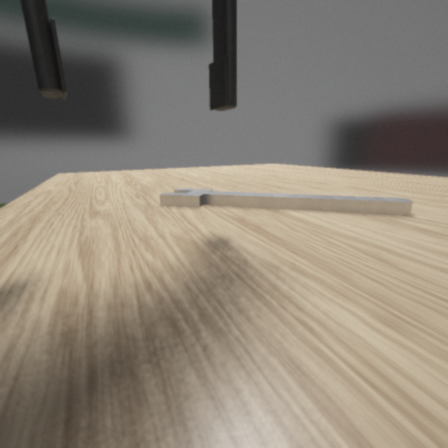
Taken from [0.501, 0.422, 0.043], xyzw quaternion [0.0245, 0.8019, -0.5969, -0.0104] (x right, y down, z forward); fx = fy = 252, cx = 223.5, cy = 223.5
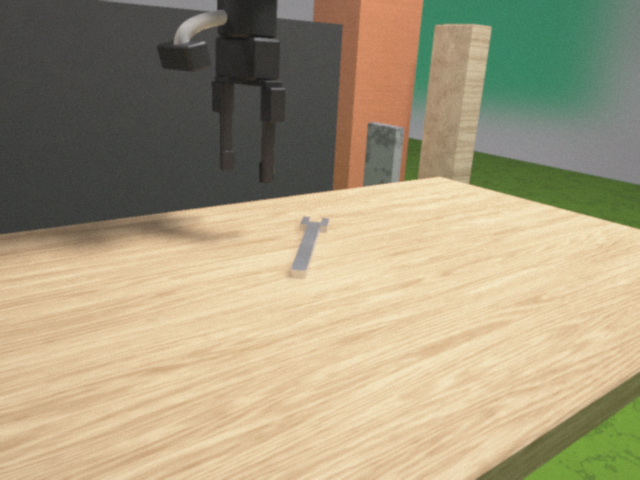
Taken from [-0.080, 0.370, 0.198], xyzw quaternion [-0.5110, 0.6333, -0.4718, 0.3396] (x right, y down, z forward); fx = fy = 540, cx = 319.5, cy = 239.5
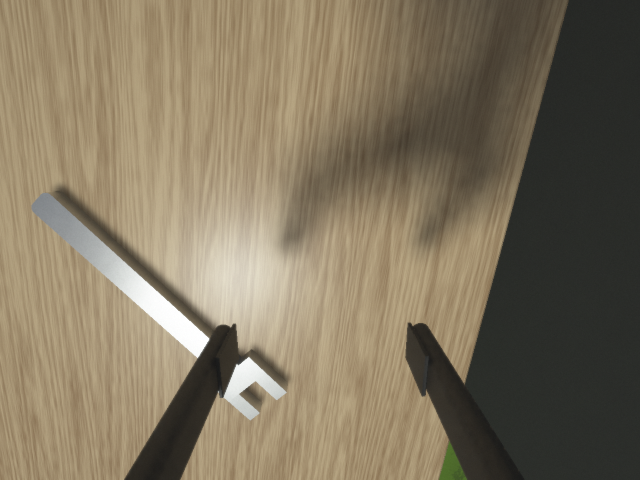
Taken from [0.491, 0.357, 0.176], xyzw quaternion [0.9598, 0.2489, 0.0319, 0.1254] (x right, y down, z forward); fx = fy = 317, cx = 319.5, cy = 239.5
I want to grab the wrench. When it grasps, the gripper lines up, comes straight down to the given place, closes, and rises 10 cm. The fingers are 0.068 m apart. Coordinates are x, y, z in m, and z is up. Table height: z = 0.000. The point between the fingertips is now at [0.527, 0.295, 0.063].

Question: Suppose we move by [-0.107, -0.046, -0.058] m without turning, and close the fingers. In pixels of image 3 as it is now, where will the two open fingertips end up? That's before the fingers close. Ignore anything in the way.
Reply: [60, 266] and [178, 265]

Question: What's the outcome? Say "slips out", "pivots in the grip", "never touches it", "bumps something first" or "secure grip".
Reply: secure grip

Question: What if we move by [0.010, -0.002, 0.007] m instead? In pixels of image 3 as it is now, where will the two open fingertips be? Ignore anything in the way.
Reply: [254, 366] and [429, 365]

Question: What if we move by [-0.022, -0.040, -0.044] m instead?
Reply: [192, 335] and [313, 334]

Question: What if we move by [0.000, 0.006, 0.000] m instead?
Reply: [244, 329] and [414, 328]

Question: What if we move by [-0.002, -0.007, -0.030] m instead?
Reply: [243, 316] and [379, 315]

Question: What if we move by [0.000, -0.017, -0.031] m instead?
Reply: [238, 332] and [372, 331]

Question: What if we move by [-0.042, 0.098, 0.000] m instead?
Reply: [249, 46] and [463, 44]

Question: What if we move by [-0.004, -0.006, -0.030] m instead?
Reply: [240, 312] and [376, 311]
